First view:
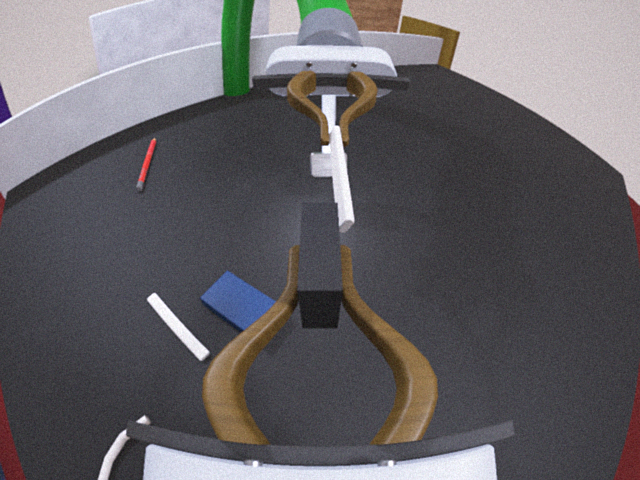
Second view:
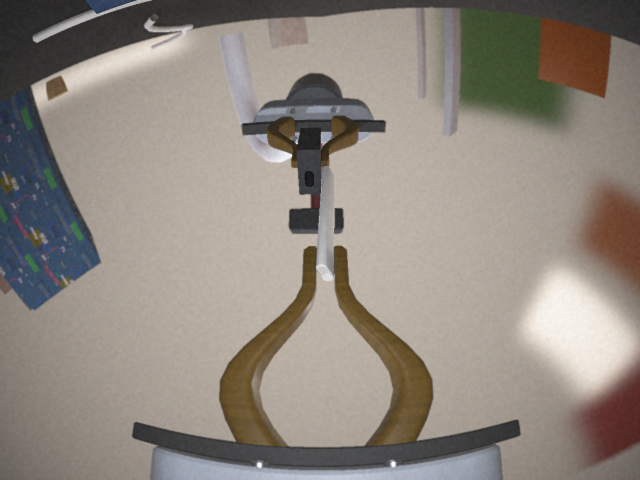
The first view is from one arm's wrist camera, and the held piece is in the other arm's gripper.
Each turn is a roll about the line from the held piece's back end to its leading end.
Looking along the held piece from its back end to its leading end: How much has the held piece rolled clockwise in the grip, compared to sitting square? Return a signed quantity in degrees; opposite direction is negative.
-27
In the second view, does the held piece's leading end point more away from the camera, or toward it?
away
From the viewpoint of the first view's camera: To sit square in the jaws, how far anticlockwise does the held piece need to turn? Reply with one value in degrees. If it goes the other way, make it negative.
27
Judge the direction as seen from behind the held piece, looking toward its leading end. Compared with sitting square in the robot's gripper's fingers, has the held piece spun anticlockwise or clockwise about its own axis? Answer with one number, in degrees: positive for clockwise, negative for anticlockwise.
-27
